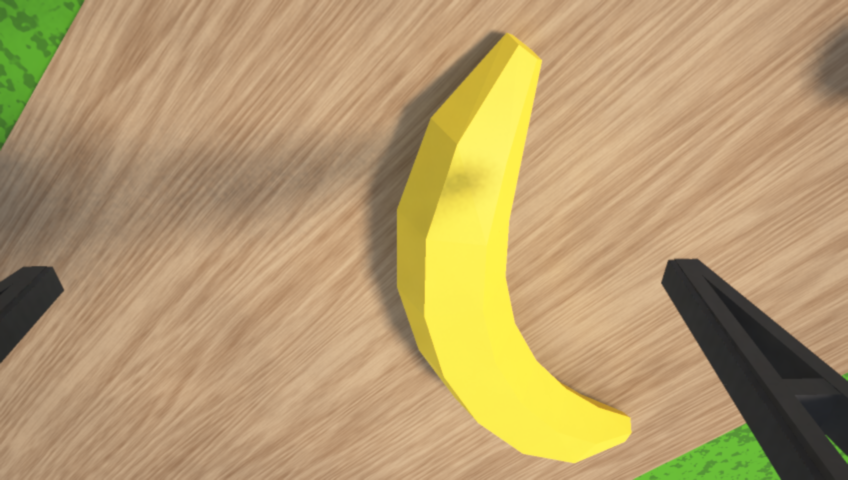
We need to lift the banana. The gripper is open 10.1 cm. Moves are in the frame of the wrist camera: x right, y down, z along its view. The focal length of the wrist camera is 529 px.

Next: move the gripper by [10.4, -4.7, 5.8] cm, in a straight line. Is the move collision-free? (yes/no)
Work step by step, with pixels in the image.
Path of the gripper's tip: [362, 274] to [761, 90]
Height above the table: 6.9 cm to -0.5 cm
After 8.3 cm, a finger hits the banana at [451, 147].
Answer: no

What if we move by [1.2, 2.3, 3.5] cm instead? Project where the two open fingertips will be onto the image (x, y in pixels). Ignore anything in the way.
[212, 367] and [646, 361]

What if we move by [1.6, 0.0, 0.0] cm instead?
[153, 278] and [756, 270]

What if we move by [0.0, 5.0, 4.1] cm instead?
[174, 472] and [588, 467]
